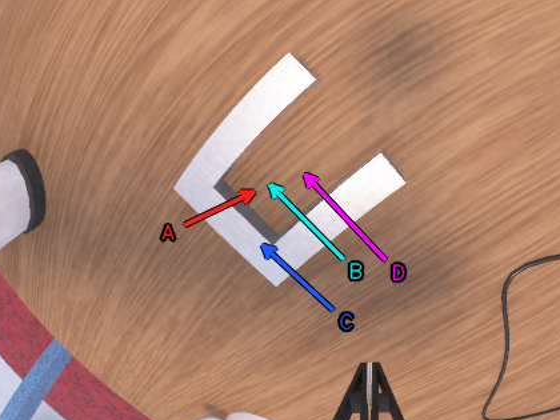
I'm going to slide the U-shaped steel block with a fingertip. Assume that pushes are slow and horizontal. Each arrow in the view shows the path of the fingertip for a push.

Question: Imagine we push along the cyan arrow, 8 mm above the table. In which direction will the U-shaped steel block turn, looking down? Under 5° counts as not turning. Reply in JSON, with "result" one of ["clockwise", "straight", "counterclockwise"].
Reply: {"result": "straight"}
